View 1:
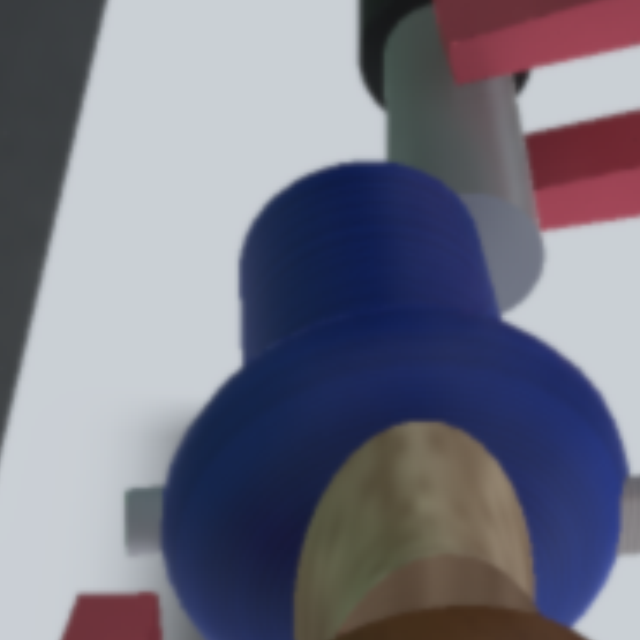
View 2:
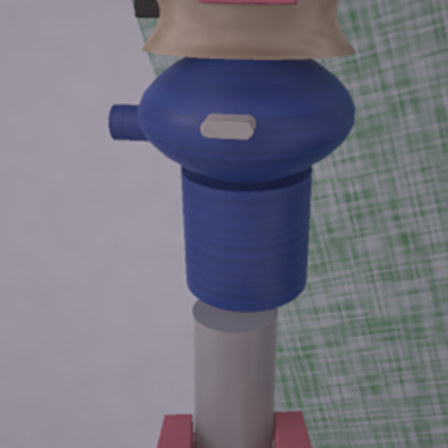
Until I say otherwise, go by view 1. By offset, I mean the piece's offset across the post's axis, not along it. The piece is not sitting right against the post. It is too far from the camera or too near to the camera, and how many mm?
Too near to the camera, by 1.1 mm.
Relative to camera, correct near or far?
Far
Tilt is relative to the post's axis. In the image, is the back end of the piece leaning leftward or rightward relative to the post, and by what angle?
Rightward, 5°
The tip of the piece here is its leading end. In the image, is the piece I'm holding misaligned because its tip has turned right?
No
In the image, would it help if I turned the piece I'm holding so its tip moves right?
Yes
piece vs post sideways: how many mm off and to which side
10.1 mm, left
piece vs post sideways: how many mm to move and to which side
10.1 mm, right
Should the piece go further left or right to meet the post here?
right
